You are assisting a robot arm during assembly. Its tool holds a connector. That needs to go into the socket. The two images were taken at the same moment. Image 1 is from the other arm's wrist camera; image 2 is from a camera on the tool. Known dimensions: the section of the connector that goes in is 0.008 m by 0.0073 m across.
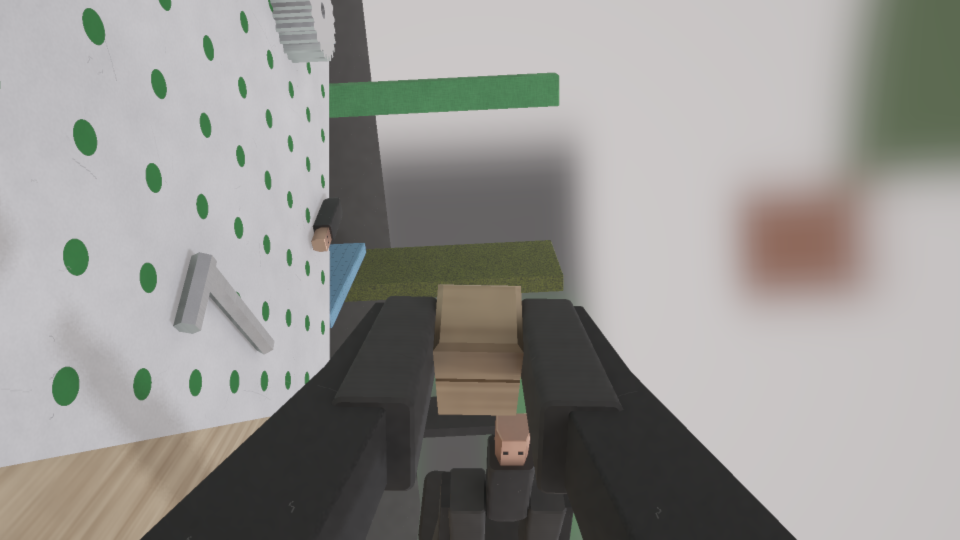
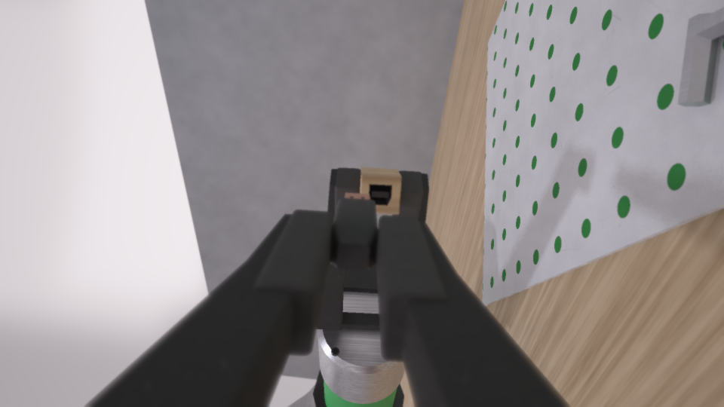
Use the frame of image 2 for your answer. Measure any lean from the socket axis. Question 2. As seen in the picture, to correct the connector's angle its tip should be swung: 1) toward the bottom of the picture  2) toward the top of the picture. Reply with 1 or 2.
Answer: 1
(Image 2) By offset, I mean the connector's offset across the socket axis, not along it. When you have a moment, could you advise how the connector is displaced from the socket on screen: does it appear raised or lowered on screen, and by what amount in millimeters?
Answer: Raised, 0.7 mm
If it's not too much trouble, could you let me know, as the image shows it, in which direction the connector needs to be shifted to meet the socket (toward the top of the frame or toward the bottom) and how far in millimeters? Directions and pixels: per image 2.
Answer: Toward the bottom of the frame, 0.7 mm
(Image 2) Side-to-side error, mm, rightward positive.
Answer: -8.5 mm
